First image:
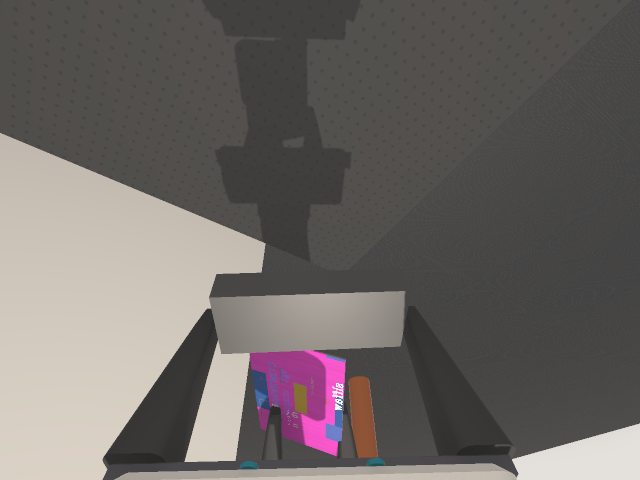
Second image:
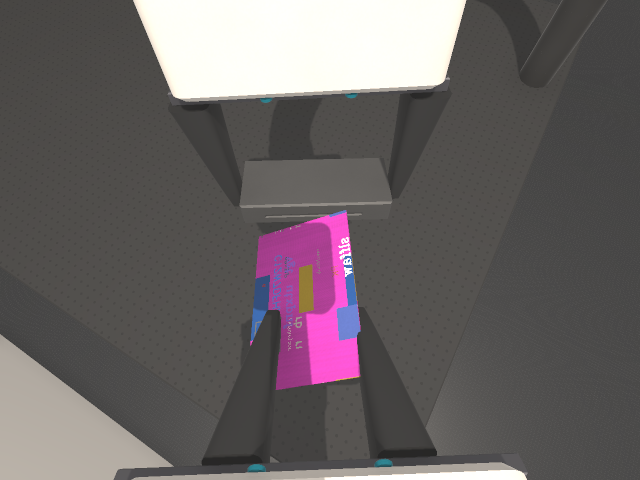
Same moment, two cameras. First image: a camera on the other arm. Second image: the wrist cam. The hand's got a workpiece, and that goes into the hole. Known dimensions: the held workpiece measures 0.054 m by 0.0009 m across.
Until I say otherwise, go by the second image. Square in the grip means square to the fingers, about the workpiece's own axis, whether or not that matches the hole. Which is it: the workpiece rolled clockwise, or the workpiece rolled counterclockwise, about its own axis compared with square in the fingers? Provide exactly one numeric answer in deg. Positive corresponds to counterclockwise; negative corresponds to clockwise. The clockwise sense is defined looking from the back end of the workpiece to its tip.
22.9
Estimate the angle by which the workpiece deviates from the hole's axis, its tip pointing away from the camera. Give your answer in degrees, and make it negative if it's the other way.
2.4
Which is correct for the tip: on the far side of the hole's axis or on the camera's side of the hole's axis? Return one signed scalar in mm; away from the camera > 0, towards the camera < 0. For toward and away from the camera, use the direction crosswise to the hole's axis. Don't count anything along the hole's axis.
0.6
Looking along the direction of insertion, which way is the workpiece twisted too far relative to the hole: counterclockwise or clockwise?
counterclockwise
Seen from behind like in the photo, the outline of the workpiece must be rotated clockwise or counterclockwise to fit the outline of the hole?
clockwise
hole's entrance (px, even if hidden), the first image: [308, 337]
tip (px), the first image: [293, 344]
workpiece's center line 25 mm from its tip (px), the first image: [295, 377]
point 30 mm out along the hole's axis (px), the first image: [308, 375]
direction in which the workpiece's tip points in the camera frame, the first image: [0.00, -0.87, -0.50]
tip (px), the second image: [301, 223]
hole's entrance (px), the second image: [313, 215]
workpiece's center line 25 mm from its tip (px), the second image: [301, 261]
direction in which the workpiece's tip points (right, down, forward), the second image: [-0.04, -0.80, 0.59]
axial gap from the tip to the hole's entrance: 5.7 mm
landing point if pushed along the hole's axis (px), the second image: [301, 215]
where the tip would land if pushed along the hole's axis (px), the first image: [293, 337]
